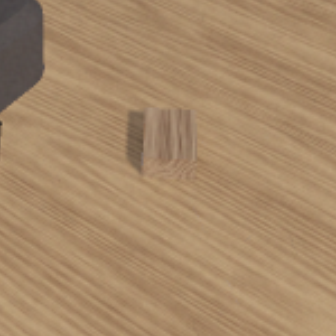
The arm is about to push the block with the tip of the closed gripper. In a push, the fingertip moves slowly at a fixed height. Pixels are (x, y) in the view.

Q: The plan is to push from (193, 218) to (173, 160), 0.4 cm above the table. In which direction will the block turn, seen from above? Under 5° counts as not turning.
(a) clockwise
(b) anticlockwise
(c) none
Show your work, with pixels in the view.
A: In the view, it goes mostly up.
The center of mass is at (169, 143).
The push's line passes through the center of mass.
Pushing up, through the center of mass, slides it with almost no turn.
Answer: c
